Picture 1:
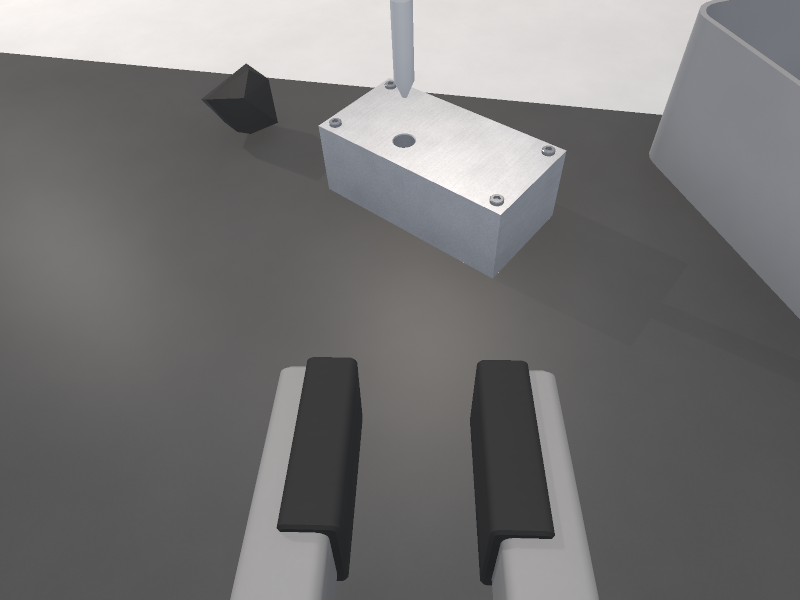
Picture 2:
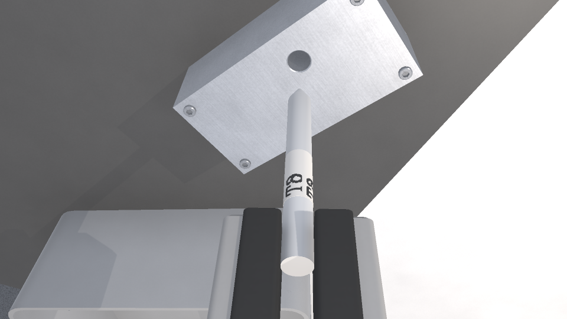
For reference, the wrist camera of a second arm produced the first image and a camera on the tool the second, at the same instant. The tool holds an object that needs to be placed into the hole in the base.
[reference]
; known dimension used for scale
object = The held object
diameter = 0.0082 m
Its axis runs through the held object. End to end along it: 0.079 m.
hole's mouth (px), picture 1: (404, 140)
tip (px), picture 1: (404, 96)
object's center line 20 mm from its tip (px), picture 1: (403, 49)
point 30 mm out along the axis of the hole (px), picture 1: (401, 77)
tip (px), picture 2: (299, 90)
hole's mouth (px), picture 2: (299, 61)
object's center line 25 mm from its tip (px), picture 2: (299, 131)
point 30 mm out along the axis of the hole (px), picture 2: (298, 102)
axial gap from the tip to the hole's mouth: 20.8 mm
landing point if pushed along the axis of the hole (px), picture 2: (299, 63)
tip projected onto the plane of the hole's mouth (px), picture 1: (406, 139)
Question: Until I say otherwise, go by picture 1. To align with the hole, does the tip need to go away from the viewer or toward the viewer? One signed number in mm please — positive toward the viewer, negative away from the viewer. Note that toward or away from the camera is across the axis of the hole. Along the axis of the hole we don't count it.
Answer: 0.6
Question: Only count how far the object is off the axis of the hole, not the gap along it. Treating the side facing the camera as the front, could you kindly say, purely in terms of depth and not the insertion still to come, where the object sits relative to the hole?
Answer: Behind it
